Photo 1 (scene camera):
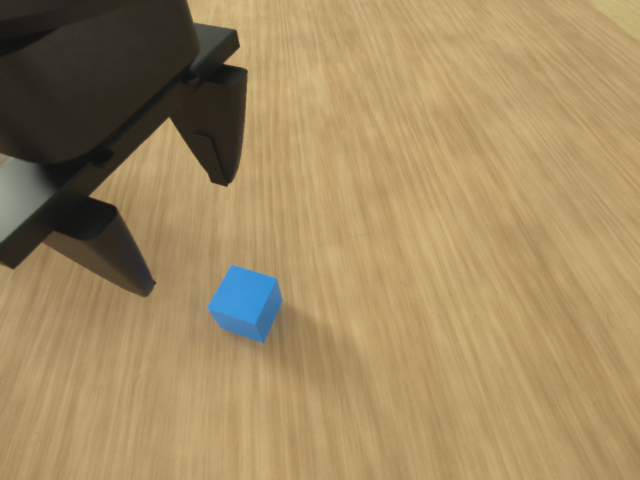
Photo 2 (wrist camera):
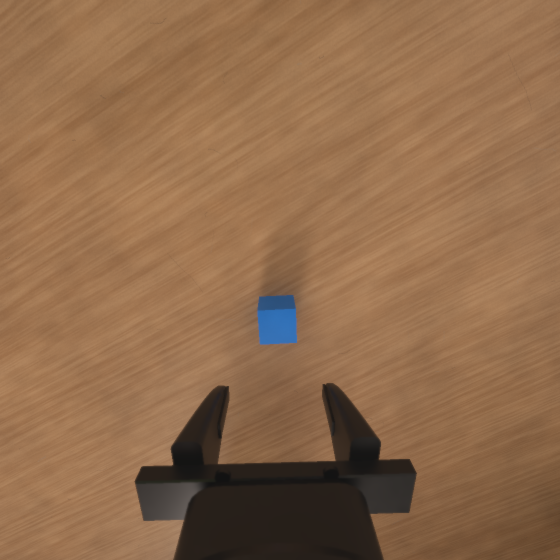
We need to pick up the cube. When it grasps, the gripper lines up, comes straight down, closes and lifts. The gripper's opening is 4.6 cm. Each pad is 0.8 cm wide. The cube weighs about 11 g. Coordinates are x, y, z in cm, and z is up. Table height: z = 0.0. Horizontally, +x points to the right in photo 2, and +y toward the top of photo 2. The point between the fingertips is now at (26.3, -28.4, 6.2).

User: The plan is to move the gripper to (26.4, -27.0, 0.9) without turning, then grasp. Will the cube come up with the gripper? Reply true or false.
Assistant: true
